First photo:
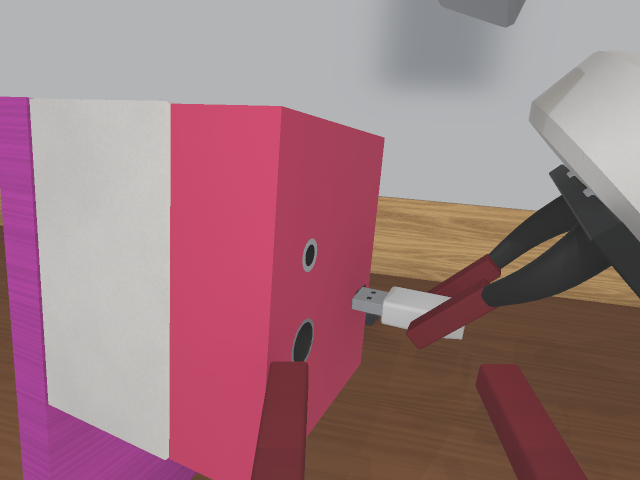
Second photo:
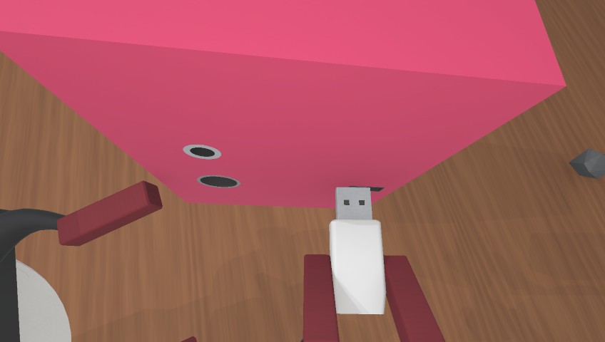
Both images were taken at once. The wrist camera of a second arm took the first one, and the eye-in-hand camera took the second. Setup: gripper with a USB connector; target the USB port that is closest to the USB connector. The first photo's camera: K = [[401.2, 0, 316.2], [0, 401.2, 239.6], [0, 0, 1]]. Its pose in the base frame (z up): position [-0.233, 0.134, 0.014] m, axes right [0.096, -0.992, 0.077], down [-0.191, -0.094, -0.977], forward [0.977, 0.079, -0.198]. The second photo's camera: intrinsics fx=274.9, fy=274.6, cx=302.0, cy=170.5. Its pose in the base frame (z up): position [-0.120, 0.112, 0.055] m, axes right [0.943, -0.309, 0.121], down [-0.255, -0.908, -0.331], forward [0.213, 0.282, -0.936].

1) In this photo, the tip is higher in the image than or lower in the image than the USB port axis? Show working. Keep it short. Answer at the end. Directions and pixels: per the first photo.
Tip at (356,297), USB port at (360,294)
Gap along the axis ≈ 0.2 mm
Pushed straight in, it lands at (356,297)
Its miss has a component of 4.1 px toward the bottom of the picture
Scale that way ≈ 2.54 px/mm
Offset = 4.1 / 2.54 = 1.6 mm
Answer: lower
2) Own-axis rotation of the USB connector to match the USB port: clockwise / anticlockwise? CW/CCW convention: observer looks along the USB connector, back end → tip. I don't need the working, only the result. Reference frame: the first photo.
clockwise
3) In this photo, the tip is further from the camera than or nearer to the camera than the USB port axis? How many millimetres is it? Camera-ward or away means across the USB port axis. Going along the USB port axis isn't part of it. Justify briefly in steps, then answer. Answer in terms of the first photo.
The first photo: tip at (356,297), USB port at (360,294)
The second photo: tip at (352,188), USB port at (365,188)
Let g be the gap along the axis, d the offset away from the first photo's camera, and s the offset downward in the first photo
s ≈ 1.6 mm
In the first photo it looks -1.0 mm out along the axis: 0.96 g + 0.27 d = -1.0
In the second photo it looks -4.5 mm across the axis (right is positive): 0.77 d - 0.64 s = -4.5
Solving: g = 0.2 mm, d = -4.5 mm
Answer: nearer, 4.5 mm
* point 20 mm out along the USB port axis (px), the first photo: (410,304)
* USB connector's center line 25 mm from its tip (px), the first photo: (421,311)
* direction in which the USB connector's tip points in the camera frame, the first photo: [-0.91, -0.15, 0.39]
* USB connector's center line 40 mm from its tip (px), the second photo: (358,311)
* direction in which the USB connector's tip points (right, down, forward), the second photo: [0.01, -0.94, 0.34]
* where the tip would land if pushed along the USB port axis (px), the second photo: (352,188)
